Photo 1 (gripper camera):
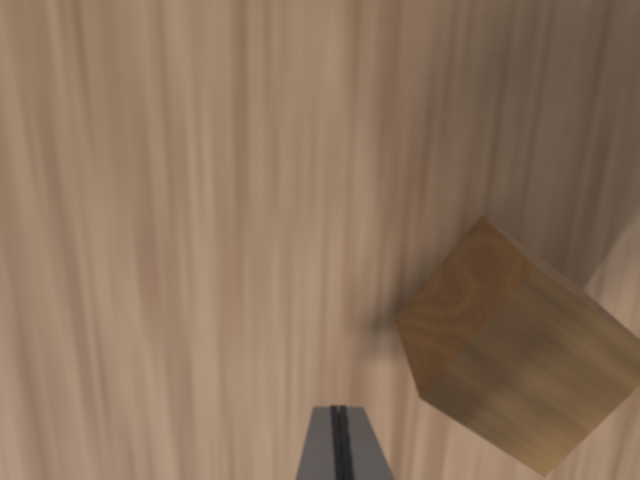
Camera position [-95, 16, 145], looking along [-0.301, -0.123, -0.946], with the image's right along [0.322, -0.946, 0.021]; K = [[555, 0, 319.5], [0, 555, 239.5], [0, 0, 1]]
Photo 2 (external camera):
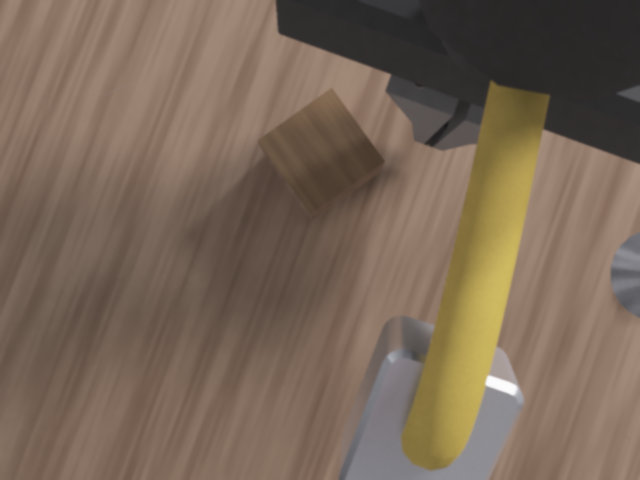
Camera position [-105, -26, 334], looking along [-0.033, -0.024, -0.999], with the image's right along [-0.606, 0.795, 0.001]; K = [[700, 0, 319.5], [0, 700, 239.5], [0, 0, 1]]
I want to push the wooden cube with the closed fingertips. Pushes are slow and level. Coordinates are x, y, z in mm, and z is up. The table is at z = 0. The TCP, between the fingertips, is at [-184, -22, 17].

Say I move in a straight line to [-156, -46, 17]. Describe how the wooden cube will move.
It slides along with almost no turn.

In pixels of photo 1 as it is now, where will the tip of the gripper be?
[454, 359]

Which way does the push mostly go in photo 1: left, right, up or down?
right

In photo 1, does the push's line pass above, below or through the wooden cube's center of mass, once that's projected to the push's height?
Through it
